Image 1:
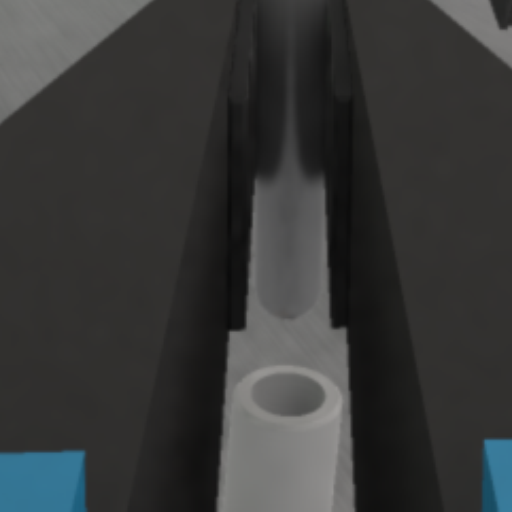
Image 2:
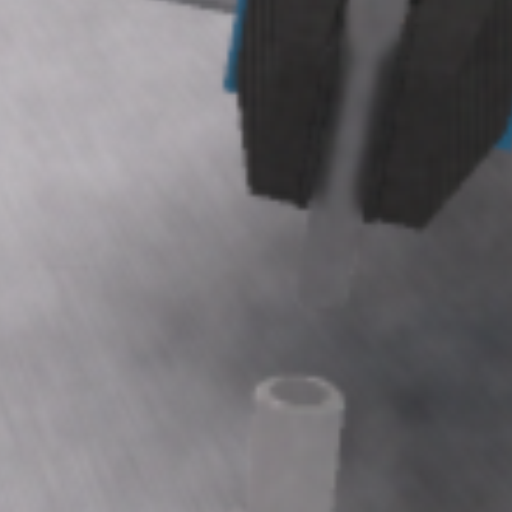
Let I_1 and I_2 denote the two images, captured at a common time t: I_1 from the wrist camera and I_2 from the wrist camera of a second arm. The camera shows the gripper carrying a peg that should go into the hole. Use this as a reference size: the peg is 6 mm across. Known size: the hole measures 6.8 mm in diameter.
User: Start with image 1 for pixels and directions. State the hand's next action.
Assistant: Tilt the peg's tail end 5° right, pivoting on its tip. Move the peg 1 mm right and 2 mm away from the camera. Then slide it straight in.
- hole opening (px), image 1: [288, 394]
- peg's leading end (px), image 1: [288, 314]
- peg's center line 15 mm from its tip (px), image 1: [290, 153]
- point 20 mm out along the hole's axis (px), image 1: [308, 184]
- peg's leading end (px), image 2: [316, 312]
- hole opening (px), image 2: [299, 392]
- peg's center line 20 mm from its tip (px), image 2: [350, 139]
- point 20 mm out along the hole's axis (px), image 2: [318, 221]
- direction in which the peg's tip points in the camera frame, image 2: [-0.20, 0.91, 0.37]
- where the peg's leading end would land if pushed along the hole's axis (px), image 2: [308, 385]
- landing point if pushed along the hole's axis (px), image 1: [279, 407]

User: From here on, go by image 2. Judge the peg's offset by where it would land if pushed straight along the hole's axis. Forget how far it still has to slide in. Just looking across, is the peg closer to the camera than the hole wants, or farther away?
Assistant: farther away

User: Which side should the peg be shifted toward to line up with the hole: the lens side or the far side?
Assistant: the lens side
